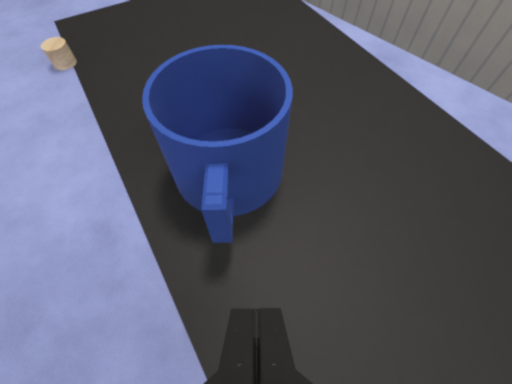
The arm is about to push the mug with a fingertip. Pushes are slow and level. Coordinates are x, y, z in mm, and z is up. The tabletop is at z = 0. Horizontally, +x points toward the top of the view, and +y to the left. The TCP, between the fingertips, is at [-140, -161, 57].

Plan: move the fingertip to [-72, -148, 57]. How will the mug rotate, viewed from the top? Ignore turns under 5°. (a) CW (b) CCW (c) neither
c

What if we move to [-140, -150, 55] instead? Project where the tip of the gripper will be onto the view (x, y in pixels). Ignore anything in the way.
[229, 333]

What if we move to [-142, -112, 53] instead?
[138, 337]
